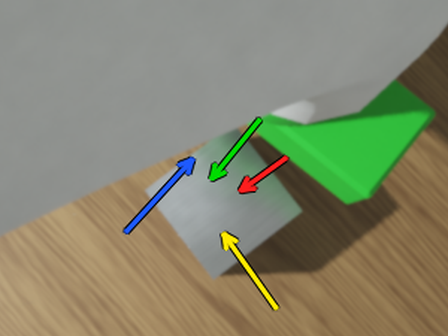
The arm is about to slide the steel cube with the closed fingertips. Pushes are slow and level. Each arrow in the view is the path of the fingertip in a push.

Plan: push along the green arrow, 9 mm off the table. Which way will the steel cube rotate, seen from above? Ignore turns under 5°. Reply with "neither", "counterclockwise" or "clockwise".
counterclockwise
